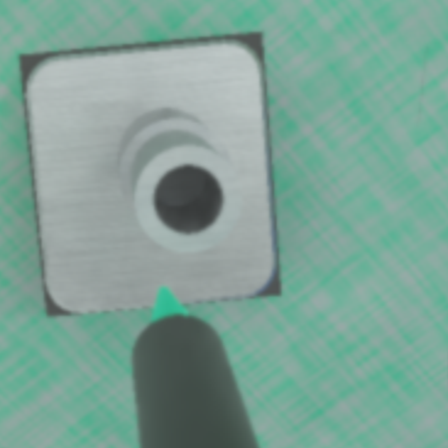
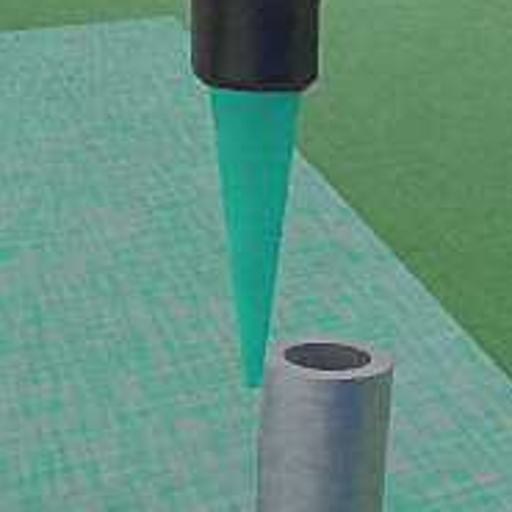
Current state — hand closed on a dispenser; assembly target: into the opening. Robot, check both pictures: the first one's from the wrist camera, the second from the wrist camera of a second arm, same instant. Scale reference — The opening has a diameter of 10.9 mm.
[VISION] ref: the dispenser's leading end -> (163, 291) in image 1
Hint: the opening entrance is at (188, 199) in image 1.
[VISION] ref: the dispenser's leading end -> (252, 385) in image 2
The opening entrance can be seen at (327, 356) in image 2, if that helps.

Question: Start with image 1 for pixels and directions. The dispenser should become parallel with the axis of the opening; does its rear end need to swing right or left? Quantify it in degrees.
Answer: left, 1°
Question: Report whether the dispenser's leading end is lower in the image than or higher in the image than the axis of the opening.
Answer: lower
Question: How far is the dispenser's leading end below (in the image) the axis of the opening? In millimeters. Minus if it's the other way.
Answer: 14.3
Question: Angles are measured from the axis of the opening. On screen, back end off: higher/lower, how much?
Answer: Lower, 3°
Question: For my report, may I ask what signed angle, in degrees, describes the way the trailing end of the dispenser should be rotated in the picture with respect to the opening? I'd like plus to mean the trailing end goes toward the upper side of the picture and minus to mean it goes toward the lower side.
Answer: +3°
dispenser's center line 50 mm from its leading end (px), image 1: (189, 408)
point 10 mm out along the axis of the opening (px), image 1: (193, 208)
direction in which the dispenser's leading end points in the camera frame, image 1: [-0.01, -0.21, 0.98]
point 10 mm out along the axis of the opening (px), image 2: (331, 276)
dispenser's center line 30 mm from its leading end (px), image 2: (255, 104)
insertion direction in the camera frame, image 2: [-0.07, 0.92, 0.38]
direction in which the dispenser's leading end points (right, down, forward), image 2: [-0.07, 0.90, 0.43]
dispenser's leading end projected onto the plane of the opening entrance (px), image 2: (252, 387)
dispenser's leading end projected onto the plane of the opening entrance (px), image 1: (163, 291)
